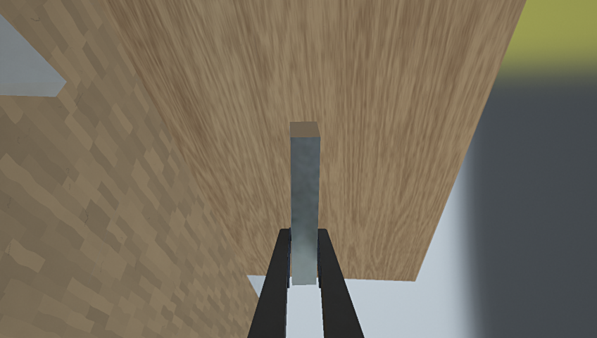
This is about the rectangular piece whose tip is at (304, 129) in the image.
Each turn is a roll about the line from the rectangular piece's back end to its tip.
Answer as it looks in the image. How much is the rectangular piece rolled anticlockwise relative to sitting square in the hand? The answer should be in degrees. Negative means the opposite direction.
2
